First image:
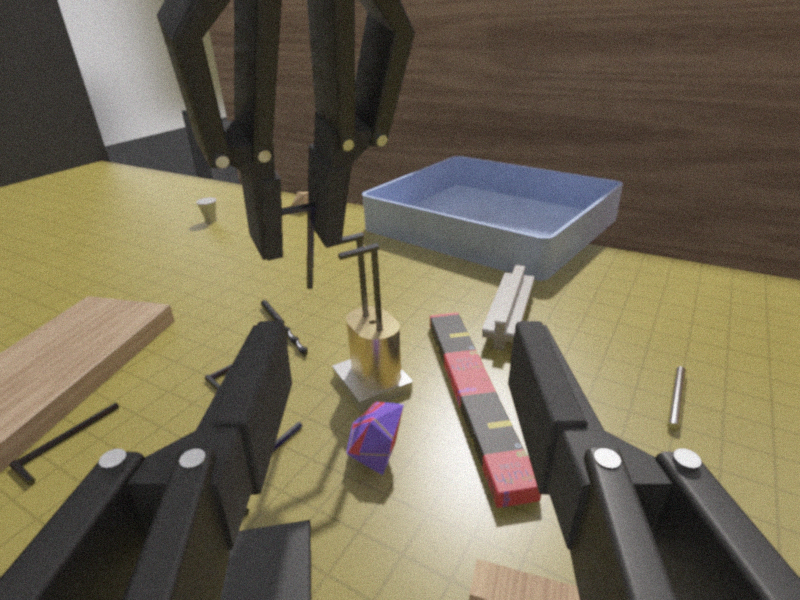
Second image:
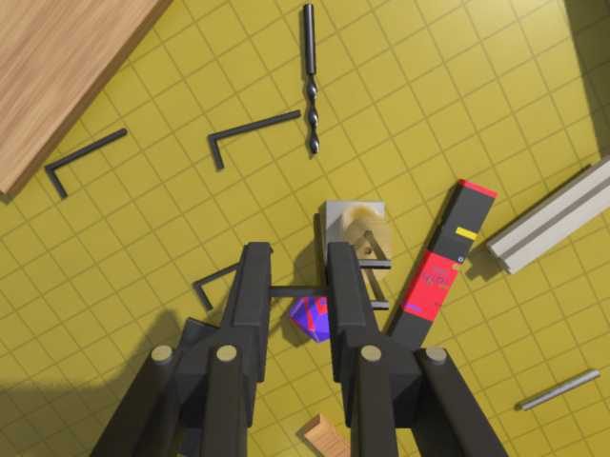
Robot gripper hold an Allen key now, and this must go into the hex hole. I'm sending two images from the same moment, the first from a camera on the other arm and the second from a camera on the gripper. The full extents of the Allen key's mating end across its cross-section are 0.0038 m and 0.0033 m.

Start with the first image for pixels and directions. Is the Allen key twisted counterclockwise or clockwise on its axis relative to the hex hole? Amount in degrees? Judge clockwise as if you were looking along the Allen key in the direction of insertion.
Unclear from this view: probably between 25° clockwise and 5° counterclockwise. I'd look again from closer, or from another side.
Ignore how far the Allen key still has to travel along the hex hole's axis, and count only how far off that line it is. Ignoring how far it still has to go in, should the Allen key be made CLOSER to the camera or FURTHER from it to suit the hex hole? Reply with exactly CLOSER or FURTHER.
CLOSER
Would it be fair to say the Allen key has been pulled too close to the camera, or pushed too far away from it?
pushed
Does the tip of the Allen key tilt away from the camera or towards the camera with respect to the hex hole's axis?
away
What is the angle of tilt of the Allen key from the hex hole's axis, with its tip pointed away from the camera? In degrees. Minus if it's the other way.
16
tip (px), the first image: [309, 287]
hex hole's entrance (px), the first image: [372, 322]
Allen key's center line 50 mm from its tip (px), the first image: [311, 207]
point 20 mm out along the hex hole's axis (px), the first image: [370, 289]
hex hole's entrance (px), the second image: [367, 250]
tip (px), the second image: [317, 216]
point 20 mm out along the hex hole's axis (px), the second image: [373, 263]
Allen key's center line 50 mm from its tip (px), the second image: [323, 290]
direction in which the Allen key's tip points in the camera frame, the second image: [0.00, -0.50, 0.87]
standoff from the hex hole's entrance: 19 mm
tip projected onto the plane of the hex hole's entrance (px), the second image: [316, 208]
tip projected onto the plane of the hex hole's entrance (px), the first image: [314, 318]
